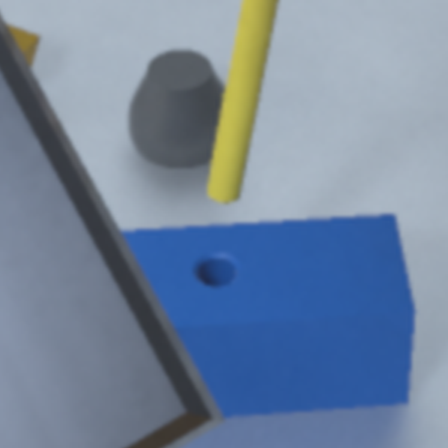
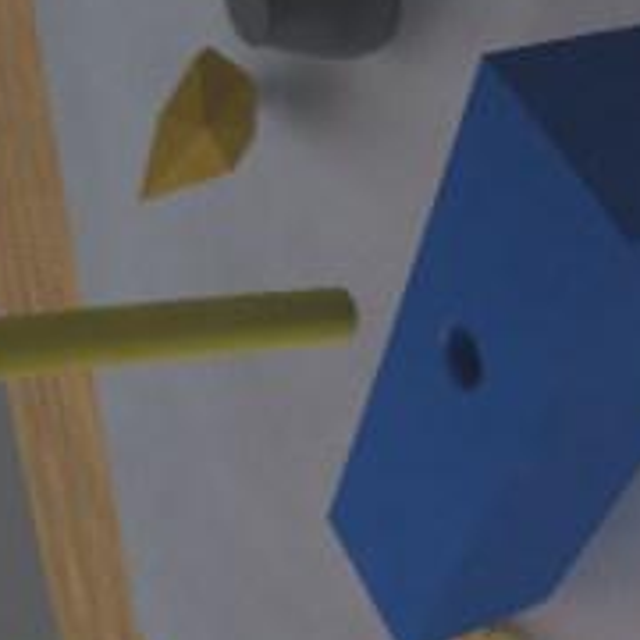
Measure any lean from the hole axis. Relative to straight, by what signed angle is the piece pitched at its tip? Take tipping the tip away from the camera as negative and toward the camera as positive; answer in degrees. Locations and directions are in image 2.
-6°
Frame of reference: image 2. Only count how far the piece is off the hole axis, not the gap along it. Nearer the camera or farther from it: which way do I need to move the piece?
Nearer the camera.
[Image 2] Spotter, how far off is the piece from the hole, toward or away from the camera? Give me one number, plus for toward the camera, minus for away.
-2.2 mm
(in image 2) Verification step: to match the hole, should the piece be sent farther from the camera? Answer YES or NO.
NO
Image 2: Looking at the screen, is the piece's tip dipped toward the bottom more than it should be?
Yes
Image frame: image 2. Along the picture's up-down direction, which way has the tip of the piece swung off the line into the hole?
Downward
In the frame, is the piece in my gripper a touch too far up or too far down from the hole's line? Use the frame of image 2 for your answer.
up
